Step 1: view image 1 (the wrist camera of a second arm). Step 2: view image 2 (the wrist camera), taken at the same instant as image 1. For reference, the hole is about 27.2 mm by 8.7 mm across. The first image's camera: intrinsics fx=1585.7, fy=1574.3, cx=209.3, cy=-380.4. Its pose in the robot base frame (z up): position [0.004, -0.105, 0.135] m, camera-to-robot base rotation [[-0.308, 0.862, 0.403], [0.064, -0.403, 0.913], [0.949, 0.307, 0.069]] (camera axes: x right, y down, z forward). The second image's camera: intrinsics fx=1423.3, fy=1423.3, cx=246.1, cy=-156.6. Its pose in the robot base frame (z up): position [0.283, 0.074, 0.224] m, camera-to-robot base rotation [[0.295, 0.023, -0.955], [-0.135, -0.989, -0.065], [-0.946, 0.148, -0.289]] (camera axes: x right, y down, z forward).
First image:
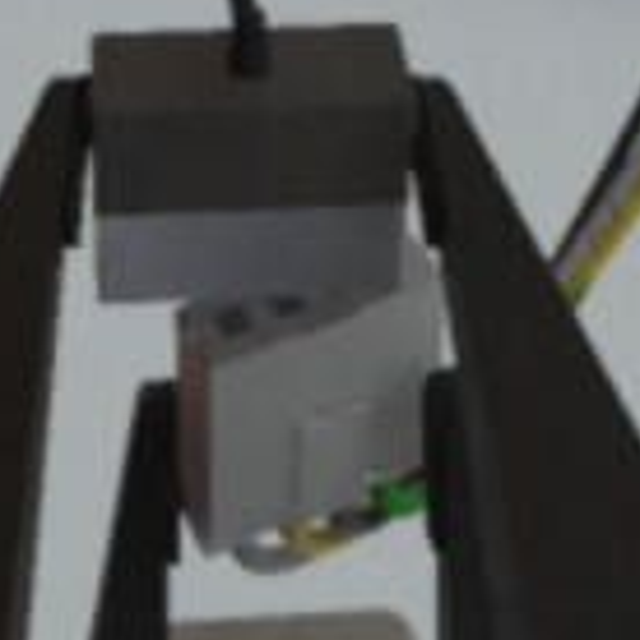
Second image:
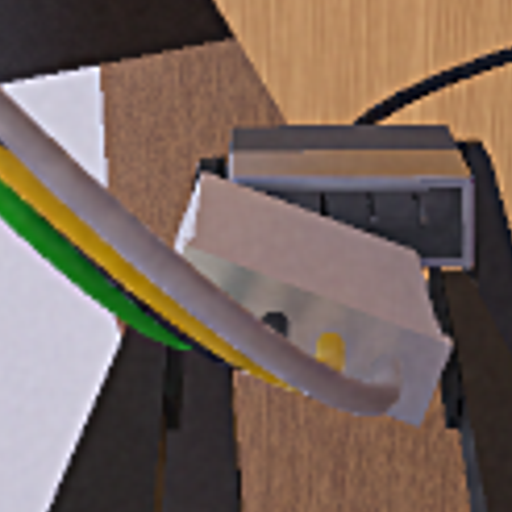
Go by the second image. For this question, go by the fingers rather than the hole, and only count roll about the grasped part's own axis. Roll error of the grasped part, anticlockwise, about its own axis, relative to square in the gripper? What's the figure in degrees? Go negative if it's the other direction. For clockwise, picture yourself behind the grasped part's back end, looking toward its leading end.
-21.7

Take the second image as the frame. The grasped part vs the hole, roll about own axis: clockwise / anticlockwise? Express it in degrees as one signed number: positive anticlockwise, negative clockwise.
-21.7

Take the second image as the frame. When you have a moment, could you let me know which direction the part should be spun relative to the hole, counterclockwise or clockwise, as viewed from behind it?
Counterclockwise

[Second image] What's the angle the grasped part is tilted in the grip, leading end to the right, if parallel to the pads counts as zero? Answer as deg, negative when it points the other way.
0.0

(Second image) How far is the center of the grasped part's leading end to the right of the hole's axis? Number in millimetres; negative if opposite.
-7

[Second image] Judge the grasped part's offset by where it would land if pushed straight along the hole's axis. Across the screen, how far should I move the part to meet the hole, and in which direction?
7 mm to the right
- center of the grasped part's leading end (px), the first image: [312, 291]
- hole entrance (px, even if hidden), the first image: [247, 255]
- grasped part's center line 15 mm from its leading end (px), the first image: [309, 396]
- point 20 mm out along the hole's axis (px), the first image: [246, 396]
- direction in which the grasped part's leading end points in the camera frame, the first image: [0.00, -0.91, -0.40]
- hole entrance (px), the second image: [350, 224]
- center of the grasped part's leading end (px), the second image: [296, 243]
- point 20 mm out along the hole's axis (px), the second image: [361, 286]
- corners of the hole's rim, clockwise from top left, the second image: [237, 190], [462, 187], [463, 258], [239, 260]
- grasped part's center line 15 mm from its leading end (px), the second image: [299, 291]
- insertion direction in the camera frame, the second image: [0.01, -0.07, 1.00]
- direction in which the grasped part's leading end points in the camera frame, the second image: [0.01, -0.07, 1.00]
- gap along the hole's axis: 5 mm
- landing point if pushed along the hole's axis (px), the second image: [295, 229]
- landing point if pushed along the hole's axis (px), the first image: [313, 256]
